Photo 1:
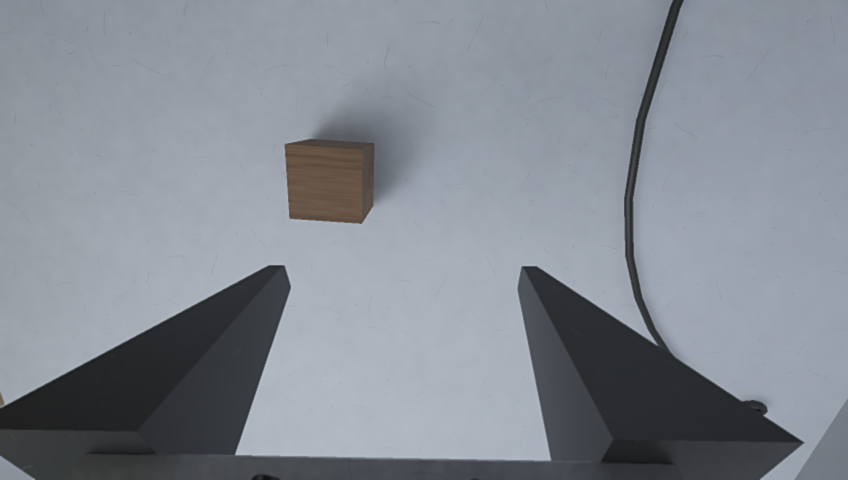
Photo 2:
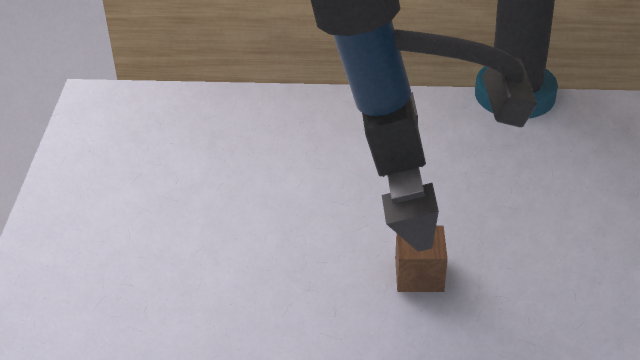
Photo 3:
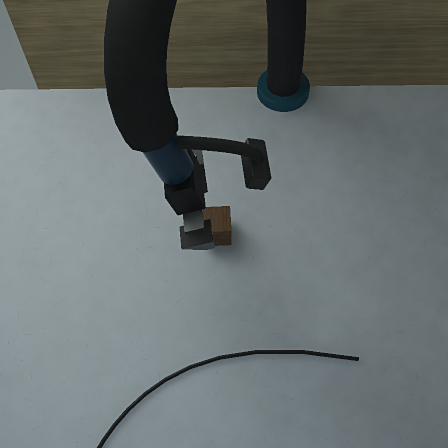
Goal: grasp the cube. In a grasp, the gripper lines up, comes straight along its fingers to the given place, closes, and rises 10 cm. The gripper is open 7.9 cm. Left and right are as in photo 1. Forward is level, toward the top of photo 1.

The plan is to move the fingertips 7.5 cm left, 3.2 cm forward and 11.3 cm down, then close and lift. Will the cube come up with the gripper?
No
